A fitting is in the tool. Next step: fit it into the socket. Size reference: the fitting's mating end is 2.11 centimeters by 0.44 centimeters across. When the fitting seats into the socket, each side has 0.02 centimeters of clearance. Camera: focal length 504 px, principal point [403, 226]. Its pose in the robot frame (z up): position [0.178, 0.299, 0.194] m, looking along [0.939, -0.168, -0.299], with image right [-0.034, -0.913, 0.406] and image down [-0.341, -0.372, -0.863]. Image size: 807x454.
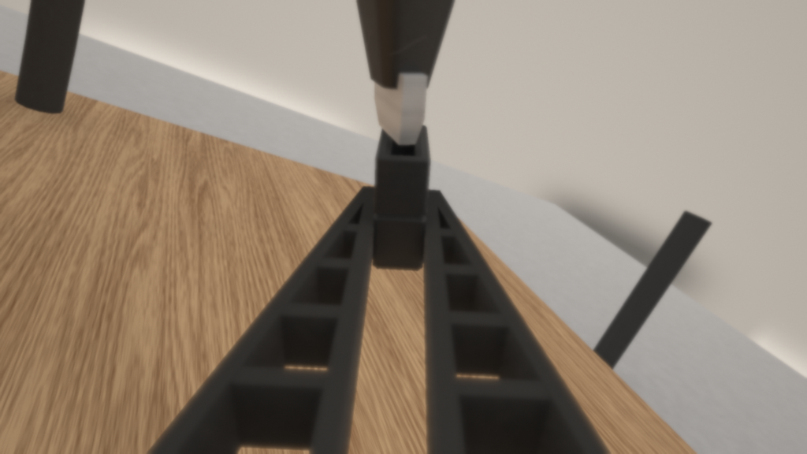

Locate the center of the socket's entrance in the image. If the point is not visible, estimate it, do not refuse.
[404, 139]
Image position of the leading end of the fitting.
[396, 134]
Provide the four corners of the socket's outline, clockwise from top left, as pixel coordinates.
[393, 125], [415, 127], [416, 154], [390, 153]
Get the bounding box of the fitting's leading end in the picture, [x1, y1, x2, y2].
[378, 124, 415, 144]
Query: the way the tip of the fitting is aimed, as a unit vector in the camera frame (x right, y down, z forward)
[-0.05, 0.91, 0.42]
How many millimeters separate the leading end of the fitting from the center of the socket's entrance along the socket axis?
0.8 mm
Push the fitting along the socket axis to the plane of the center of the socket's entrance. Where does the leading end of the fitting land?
[395, 137]
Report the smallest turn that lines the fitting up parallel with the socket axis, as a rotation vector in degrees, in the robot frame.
[0, 0, 0]
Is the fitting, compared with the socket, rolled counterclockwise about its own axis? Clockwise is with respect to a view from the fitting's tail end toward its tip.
Yes
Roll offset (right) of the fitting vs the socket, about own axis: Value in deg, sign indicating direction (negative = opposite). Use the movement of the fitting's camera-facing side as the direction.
18
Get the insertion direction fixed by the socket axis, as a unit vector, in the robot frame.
[0.09, -0.36, -0.93]
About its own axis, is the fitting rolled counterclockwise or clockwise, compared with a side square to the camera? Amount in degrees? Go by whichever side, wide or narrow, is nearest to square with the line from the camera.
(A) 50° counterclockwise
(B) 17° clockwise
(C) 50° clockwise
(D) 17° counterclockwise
D
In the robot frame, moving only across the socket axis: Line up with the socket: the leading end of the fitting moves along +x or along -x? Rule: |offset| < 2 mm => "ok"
ok
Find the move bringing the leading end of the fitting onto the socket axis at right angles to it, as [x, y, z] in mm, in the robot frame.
[-0.8, -1.6, 0.5]
